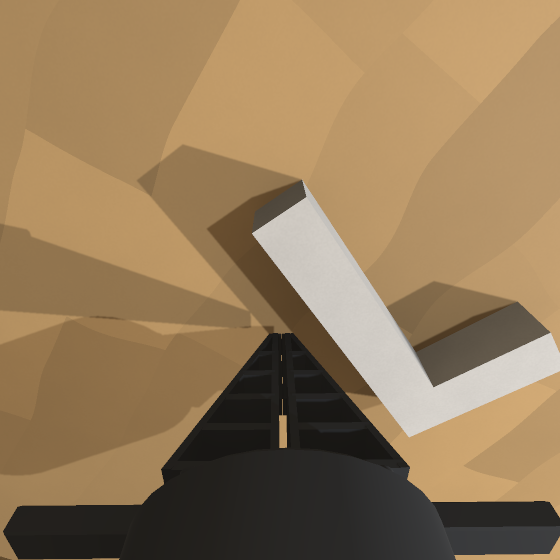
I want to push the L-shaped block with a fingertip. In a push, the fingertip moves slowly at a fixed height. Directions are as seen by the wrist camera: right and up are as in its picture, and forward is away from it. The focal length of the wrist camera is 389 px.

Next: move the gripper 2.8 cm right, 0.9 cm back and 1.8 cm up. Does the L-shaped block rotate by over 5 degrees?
Yes
